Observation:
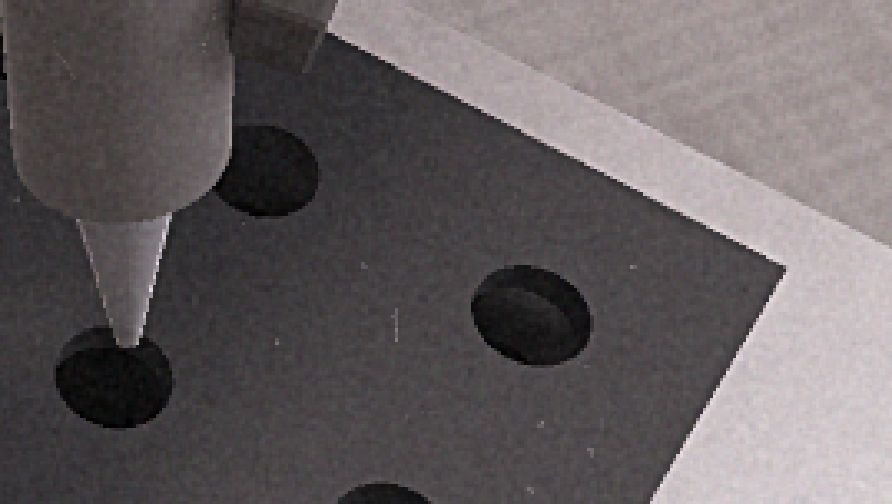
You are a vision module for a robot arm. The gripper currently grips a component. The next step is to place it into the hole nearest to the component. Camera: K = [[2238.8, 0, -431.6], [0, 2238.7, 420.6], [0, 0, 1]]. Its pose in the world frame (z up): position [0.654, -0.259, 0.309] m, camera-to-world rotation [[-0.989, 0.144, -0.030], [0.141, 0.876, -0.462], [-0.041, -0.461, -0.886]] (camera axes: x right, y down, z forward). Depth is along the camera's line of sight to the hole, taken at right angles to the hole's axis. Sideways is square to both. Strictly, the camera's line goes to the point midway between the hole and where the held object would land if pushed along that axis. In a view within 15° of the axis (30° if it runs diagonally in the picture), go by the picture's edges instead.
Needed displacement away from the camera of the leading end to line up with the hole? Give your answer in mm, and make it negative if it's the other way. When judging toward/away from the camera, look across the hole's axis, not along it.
-1.8

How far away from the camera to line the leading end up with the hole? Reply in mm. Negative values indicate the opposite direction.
-1.8

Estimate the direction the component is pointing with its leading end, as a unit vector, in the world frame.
[-0.15, 0.19, -0.97]

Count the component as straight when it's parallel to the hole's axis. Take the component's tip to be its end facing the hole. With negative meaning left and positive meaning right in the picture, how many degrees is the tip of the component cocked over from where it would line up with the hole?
13°

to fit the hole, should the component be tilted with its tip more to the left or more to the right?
left

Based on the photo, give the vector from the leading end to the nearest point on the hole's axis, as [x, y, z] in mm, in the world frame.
[0.9, 1.5, 0.0]

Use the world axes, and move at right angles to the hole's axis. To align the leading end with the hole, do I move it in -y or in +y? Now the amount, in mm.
1.5 mm +y

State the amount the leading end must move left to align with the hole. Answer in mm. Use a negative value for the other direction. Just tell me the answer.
0.0

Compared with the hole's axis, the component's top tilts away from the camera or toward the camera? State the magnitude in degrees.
5° away

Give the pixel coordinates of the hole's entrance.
(113, 376)

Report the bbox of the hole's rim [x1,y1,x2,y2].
[54, 325, 173, 428]

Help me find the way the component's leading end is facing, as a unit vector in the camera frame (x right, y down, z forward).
[0.21, 0.60, 0.77]

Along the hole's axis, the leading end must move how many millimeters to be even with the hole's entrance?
4.9 mm

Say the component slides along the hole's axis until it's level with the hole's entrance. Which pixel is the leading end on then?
(119, 362)

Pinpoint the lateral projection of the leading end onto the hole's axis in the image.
(122, 353)

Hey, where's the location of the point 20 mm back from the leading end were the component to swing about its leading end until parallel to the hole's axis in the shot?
(166, 232)

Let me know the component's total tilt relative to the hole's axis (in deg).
14

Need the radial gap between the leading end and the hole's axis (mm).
1.8
